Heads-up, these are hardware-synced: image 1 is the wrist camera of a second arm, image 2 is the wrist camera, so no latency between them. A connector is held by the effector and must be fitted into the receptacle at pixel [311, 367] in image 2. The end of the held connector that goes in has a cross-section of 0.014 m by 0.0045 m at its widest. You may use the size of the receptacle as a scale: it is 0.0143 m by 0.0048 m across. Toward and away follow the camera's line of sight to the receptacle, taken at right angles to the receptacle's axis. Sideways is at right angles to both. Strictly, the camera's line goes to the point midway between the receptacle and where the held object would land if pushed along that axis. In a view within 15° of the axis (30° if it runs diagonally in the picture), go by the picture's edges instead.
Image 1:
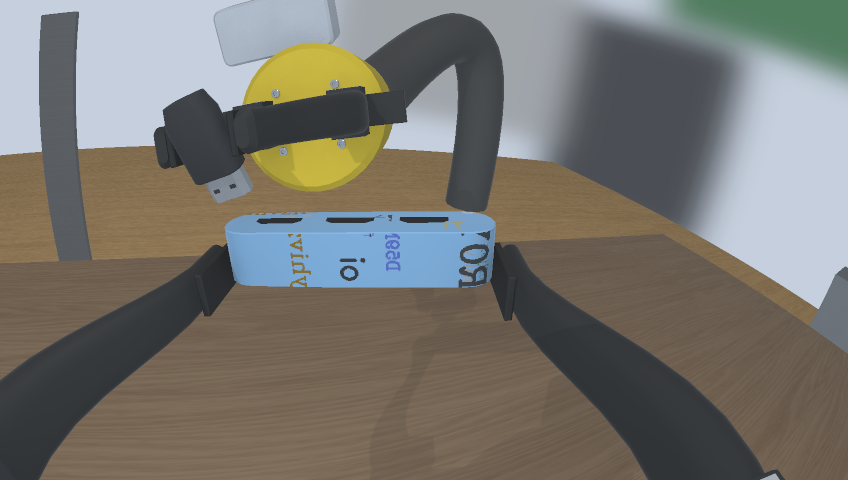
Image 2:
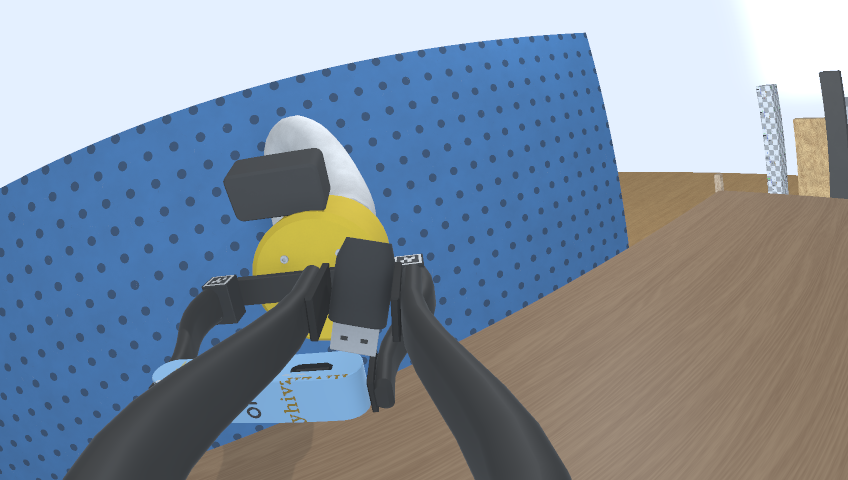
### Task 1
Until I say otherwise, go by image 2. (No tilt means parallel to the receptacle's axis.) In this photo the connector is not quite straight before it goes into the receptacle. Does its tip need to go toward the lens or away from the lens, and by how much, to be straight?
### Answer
Away from the lens, 10.9°
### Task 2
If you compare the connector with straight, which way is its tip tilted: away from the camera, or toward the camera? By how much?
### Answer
Toward the camera, 10.9 degrees
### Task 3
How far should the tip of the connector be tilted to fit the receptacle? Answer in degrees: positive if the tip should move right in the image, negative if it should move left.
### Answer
+19.0°
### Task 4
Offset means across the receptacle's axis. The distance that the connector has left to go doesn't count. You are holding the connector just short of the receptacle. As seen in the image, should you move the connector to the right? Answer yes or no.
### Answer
No
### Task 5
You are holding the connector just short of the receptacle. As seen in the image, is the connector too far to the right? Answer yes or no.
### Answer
Yes
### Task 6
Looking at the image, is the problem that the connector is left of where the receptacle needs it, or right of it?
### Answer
It's right of it.
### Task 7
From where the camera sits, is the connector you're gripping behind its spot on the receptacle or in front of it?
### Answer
In front
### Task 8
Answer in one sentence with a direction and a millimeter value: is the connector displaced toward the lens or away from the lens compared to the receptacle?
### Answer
It is displaced 7.9 mm toward the lens.
